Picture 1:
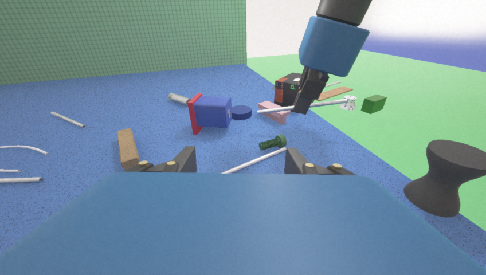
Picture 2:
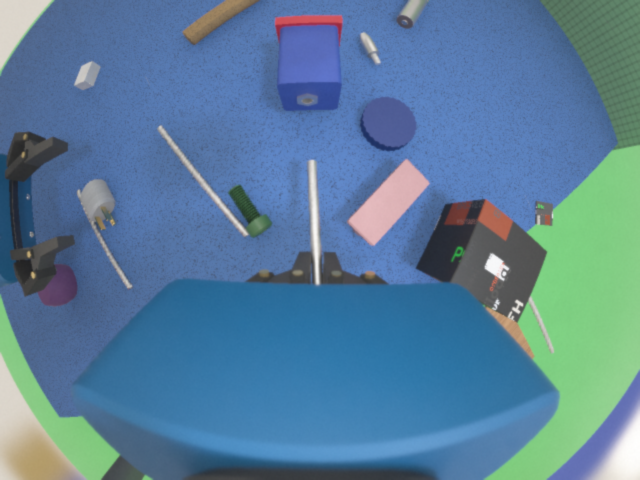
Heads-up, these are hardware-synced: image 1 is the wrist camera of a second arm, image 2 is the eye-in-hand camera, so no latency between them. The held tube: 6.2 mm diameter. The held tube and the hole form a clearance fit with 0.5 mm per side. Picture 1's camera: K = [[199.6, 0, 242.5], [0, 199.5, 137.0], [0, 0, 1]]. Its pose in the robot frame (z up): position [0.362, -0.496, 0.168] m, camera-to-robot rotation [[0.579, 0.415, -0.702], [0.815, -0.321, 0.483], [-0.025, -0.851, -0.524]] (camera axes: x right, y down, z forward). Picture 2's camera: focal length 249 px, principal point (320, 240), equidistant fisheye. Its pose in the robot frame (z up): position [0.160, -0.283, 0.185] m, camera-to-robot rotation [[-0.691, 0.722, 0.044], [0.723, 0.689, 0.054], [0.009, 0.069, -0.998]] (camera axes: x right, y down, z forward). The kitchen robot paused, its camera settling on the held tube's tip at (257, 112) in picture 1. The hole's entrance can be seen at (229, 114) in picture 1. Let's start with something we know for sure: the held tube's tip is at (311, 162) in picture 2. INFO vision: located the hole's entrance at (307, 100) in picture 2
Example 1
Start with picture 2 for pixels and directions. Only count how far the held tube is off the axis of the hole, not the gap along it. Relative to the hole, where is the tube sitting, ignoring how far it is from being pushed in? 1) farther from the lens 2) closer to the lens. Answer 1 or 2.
2
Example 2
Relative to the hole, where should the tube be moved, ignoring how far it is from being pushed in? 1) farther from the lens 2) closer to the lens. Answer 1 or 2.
1
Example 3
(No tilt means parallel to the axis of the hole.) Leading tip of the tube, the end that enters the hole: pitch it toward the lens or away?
Toward the lens
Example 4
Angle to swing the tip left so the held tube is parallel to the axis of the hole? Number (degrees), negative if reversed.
-1
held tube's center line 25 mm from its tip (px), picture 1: (273, 110)
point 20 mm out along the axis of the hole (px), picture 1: (241, 114)
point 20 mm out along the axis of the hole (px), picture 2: (307, 127)
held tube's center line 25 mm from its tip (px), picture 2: (313, 201)
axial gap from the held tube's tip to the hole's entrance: 45.0 mm
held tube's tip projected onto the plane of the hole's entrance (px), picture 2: (310, 98)
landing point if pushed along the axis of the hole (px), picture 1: (230, 111)
